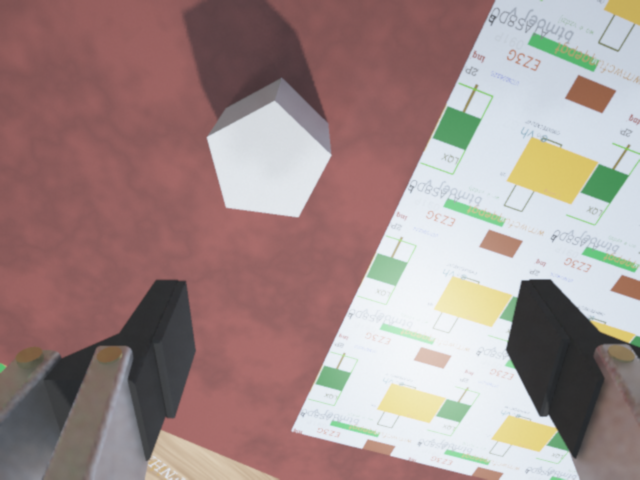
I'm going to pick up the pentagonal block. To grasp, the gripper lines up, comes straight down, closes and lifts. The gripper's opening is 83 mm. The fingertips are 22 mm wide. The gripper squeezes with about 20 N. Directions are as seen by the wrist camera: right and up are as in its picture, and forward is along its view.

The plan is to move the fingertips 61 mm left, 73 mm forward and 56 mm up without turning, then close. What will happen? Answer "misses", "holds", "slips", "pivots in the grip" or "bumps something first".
bumps something first

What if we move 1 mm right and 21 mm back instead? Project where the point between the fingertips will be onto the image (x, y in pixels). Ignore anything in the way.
[365, 330]

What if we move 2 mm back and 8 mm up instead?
[353, 286]

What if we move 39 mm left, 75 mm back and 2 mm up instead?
[41, 398]

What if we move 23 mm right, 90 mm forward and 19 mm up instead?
[391, 242]

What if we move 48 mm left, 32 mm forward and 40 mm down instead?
[198, 423]

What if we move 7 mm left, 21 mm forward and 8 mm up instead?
[325, 280]

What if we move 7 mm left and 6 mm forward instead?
[323, 312]

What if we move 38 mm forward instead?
[345, 299]
